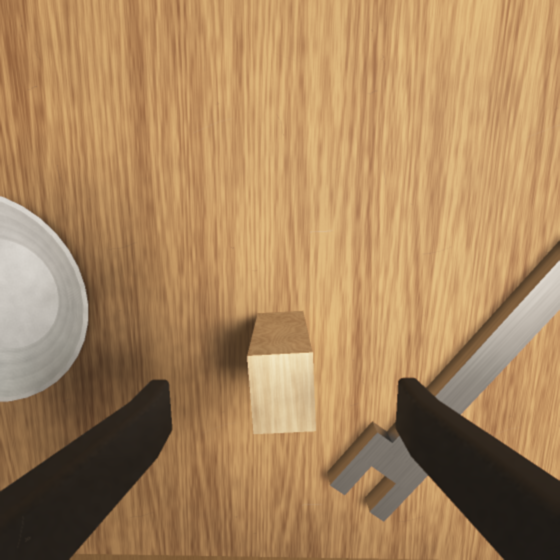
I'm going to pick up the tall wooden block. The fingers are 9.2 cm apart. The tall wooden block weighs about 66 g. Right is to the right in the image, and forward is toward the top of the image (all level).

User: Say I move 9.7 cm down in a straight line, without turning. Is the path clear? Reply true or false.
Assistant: true
